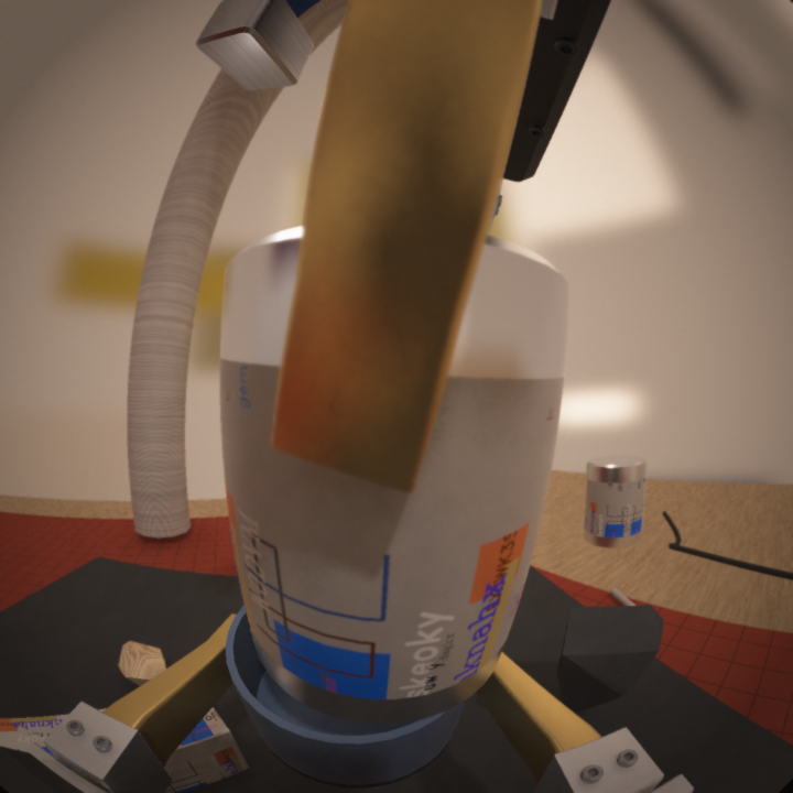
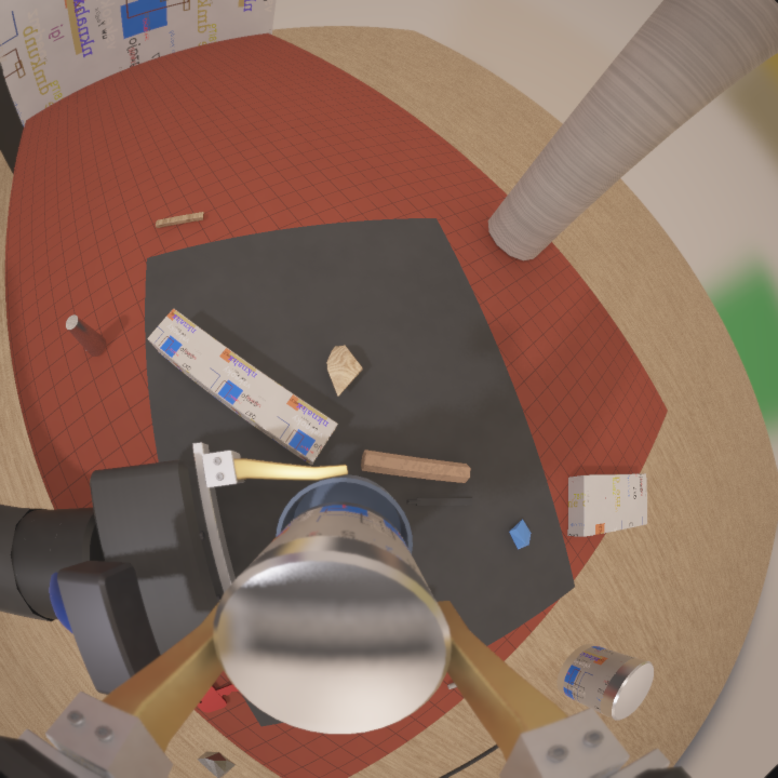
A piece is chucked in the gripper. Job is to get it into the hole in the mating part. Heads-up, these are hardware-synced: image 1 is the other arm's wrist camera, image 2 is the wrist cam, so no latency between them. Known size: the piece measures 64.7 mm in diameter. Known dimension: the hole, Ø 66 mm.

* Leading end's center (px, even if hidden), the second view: (342, 564)
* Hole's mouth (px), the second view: (343, 544)
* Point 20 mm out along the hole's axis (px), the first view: (347, 585)
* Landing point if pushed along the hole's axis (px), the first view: (378, 642)
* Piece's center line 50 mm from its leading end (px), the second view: (336, 608)
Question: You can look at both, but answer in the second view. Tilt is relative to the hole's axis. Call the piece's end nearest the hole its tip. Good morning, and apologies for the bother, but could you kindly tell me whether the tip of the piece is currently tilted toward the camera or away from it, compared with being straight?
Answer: Toward
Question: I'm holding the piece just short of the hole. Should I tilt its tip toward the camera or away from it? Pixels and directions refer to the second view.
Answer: Away from the camera.
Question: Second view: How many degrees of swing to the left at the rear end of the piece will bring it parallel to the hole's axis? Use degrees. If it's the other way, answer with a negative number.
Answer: 0.6
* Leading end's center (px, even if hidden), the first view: (378, 624)
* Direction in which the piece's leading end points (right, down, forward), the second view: [-0.08, 0.19, 0.98]
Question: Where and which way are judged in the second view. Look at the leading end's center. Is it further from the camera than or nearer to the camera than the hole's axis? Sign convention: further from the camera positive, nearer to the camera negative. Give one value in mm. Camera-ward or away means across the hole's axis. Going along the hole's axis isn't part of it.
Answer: 8
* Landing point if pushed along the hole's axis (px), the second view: (342, 559)
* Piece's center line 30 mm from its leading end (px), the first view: (383, 531)
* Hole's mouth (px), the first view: (350, 636)
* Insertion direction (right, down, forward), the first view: [-0.03, 0.99, 0.13]
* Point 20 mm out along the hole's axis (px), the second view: (341, 555)
